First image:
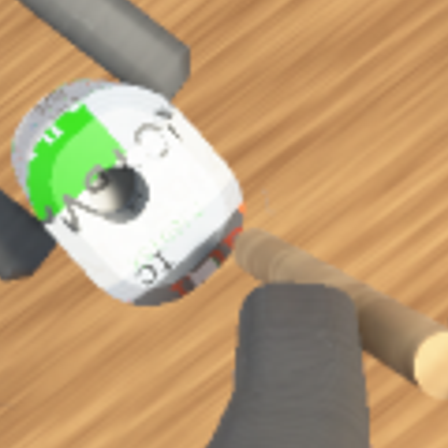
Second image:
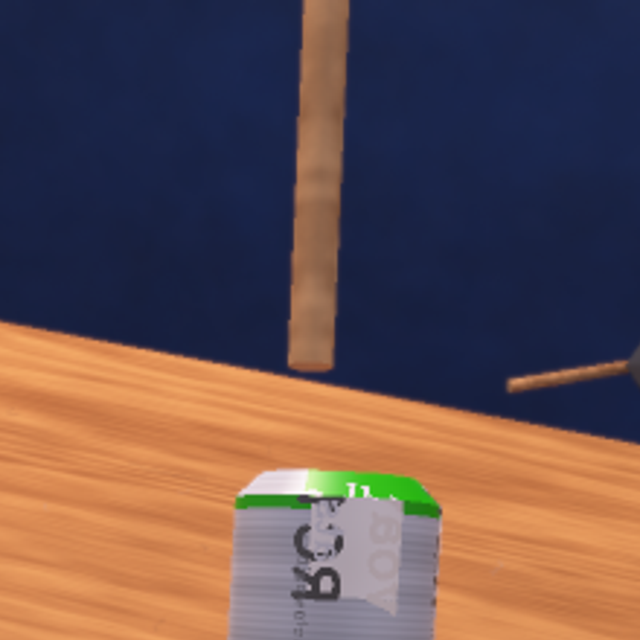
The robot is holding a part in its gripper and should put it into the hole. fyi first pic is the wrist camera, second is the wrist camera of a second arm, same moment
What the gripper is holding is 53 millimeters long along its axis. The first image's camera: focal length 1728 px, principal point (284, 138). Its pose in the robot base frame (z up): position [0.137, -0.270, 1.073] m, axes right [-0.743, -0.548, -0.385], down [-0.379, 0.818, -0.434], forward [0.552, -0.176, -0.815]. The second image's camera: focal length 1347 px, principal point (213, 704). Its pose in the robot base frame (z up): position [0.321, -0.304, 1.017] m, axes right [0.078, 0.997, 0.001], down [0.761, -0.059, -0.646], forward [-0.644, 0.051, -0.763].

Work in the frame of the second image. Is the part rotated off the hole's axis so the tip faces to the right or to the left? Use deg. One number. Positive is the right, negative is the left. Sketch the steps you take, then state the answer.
Tip at (310, 366)
30 mm back along its center line: (325, 28)
If it were straight, that would be at (330, 22)
The difference has a component of 5.4 px to the left
At about 11.25 px/mm, that's 5.4 / 11.25 = 0.5 mm
Its rear end leans asin(0.5 / 30) = 1° that way, so its tip points to the right
Final answer: 1
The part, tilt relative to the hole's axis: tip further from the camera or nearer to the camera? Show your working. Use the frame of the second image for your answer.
Tip at (310, 366)
30 mm back along its center line: (325, 28)
If it were straight, that would be at (330, 22)
The difference has a component of 5.9 px further from the camera
At about 4.76 px/mm, that's 5.9 / 4.76 = 1.2 mm
Its rear end leans asin(1.2 / 30) = 2° that way, so its tip points nearer to the camera
Final answer: nearer
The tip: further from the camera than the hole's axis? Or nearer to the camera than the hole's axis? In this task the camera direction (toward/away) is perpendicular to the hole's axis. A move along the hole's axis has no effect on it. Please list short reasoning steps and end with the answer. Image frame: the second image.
Tip at (310, 366), hole at (354, 480)
Gap along the axis ≈ 10.9 mm
Pushed straight in, it lands at (303, 488)
Its miss has a component of 10.7 px further from the camera
Scale that way ≈ 0.98 px/mm
Offset = 10.7 / 0.98 = 10.9 mm
Final answer: further
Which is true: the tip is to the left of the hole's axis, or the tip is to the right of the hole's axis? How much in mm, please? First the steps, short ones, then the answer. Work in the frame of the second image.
Tip at (310, 366), hole at (354, 480)
Gap along the axis ≈ 10.9 mm
Pushed straight in, it lands at (303, 488)
Its miss has a component of 50.5 px to the left
Scale that way ≈ 11.54 px/mm
Offset = 50.5 / 11.54 = 4.4 mm
Final answer: left, 4.4 mm
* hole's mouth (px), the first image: (120, 194)
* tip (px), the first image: (254, 250)
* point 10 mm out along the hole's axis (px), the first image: (131, 203)
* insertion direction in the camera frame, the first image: [-0.19, -0.05, 0.98]
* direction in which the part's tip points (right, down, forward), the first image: [-0.23, -0.06, 0.97]
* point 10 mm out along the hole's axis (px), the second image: (362, 357)
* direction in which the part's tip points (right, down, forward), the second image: [-0.04, 1.00, 0.04]
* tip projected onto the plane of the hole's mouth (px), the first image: (234, 237)
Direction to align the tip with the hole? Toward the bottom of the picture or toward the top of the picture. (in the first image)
up
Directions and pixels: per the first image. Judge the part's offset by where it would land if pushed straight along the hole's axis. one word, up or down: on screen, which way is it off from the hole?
down
